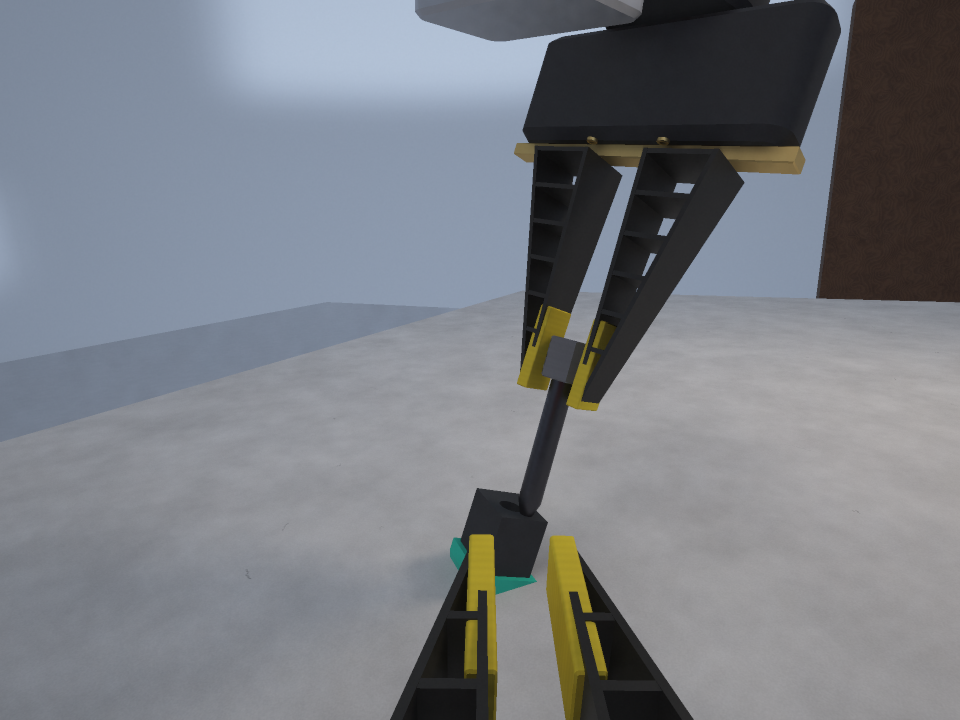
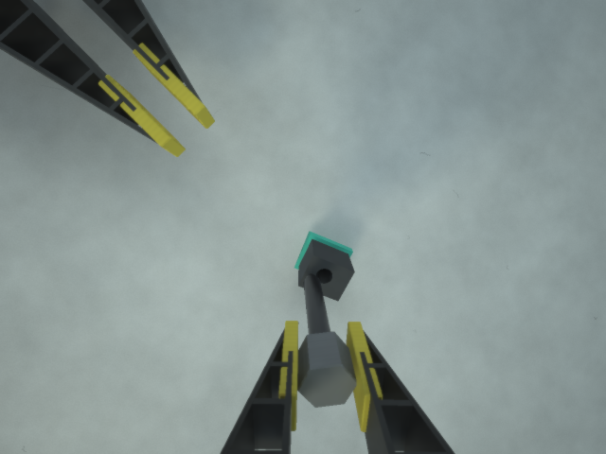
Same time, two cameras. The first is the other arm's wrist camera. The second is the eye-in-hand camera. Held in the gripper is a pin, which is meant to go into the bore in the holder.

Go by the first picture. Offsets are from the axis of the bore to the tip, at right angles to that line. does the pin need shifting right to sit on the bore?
no

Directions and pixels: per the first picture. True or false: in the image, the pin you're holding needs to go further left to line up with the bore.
True

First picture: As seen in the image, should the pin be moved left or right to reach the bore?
Left

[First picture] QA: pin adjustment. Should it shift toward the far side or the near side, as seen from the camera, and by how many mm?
Far side, 3.7 mm

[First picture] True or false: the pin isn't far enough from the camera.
True

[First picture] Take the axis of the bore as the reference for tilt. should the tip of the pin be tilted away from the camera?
yes

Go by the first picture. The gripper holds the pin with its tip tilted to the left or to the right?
The tip is tilted to the right.

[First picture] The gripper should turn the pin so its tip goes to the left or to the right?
So the tip goes to the left.

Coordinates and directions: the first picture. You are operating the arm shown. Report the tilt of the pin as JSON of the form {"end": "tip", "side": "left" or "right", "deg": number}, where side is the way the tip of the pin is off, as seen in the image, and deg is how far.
{"end": "tip", "side": "right", "deg": 2}
